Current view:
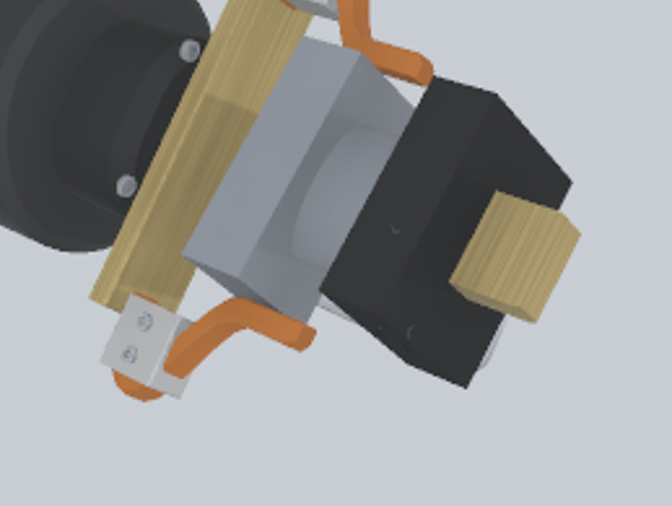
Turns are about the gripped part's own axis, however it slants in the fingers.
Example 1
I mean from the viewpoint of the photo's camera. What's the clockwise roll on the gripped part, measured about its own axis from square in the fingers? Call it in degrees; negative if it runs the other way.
7

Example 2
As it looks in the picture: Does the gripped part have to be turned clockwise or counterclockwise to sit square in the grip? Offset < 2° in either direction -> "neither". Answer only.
counterclockwise

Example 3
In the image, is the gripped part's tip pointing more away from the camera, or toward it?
toward
